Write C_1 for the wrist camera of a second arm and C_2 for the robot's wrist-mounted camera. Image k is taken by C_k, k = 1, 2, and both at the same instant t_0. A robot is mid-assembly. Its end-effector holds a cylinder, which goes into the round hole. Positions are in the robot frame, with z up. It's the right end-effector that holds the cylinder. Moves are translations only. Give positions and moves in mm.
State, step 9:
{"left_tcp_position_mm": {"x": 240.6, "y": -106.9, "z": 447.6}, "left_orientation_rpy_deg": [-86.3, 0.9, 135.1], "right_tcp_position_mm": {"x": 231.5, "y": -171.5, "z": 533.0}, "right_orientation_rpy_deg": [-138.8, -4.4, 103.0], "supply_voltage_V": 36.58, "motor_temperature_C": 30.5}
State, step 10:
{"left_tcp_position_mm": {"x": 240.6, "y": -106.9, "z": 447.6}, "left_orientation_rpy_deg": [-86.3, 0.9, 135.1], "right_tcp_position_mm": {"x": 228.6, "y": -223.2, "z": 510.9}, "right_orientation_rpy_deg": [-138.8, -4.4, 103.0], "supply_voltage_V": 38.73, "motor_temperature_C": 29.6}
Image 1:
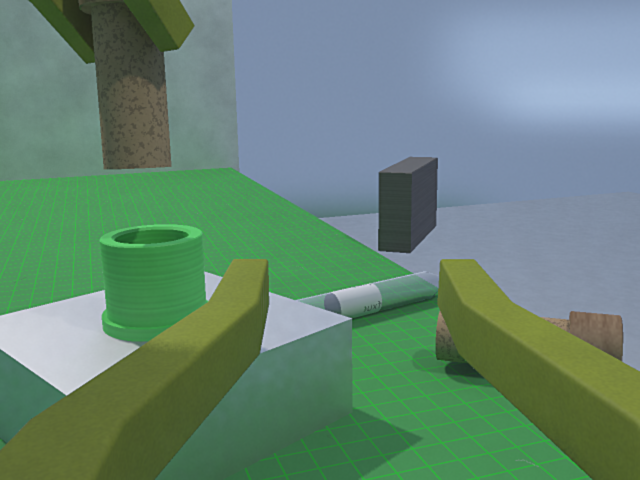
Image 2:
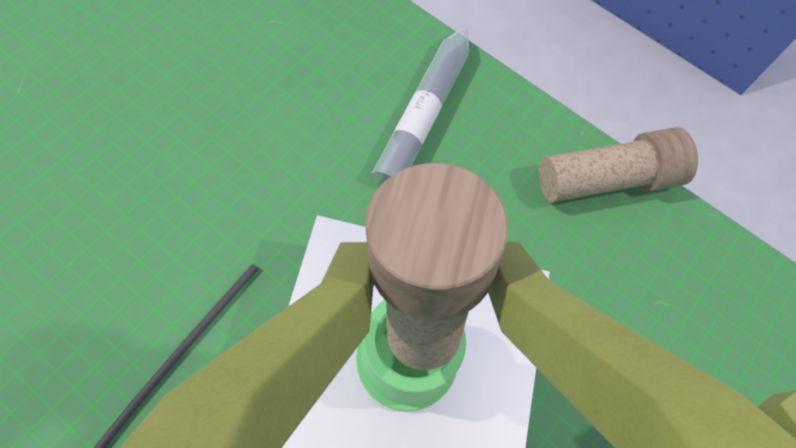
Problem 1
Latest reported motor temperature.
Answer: 29.6 C
